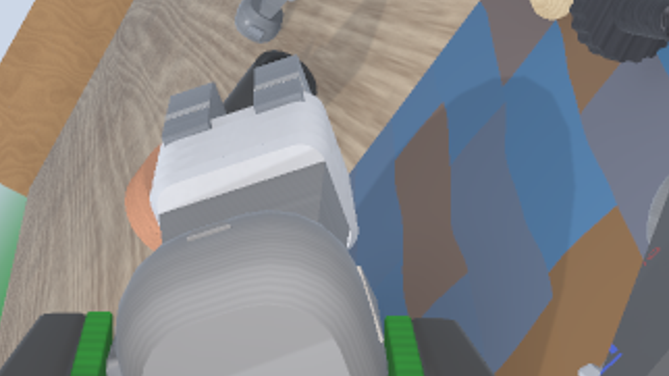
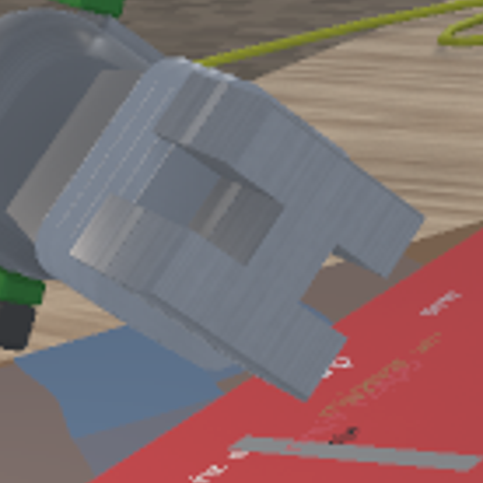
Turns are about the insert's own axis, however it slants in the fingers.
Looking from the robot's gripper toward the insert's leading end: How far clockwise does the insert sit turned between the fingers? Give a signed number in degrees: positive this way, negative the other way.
-20
